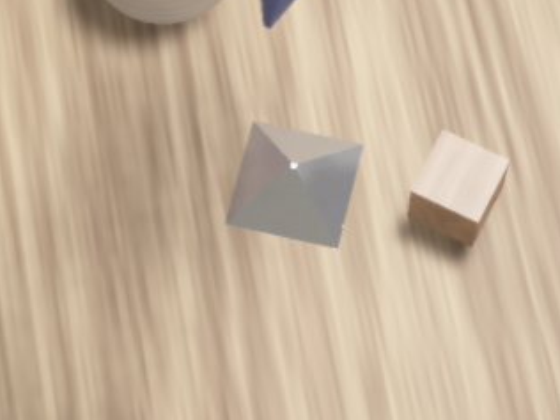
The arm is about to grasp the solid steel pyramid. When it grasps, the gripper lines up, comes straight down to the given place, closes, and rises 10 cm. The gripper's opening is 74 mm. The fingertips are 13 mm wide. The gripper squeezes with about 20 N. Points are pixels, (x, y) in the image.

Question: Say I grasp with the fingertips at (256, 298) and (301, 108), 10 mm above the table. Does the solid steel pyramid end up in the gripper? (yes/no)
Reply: no
